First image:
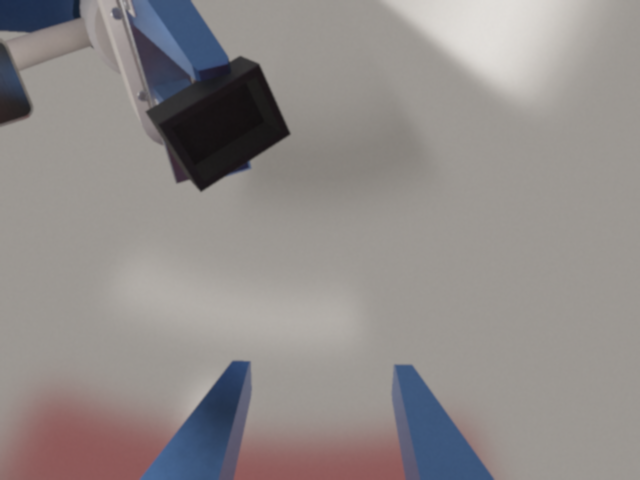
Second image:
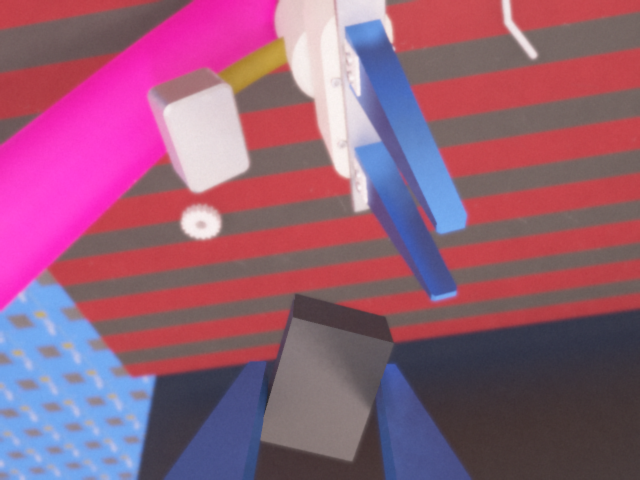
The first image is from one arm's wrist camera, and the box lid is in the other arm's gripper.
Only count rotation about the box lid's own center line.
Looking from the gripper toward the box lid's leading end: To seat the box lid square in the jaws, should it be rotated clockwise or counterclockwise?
Counterclockwise

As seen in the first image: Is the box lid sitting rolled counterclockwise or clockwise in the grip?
Counterclockwise

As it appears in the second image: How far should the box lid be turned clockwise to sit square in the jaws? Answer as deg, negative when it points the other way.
-15
